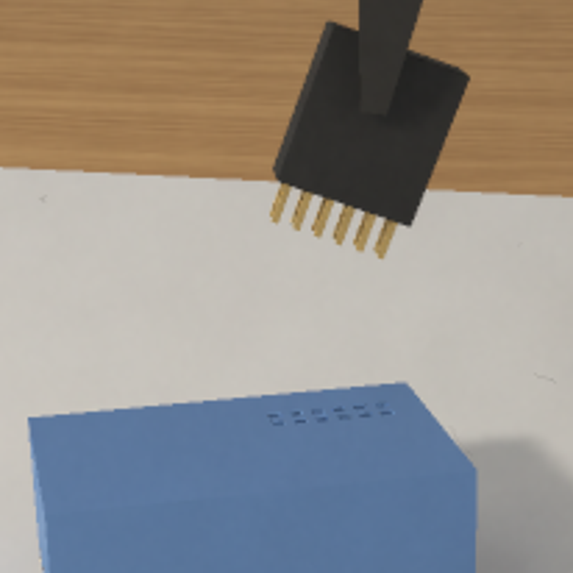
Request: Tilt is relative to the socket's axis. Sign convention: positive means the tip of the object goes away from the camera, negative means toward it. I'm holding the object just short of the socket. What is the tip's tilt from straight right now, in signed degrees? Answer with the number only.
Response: -3.3
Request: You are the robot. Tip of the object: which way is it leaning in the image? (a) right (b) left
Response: b
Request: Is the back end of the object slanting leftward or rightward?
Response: It slants rightward.
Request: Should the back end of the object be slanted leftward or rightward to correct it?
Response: It should be slanted leftward.
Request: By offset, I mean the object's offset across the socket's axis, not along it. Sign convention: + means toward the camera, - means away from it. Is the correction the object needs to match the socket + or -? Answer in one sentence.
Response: The correction is +.
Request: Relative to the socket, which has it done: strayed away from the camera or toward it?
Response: away
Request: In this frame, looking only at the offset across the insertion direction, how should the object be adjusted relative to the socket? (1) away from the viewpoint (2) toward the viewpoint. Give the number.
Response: 2
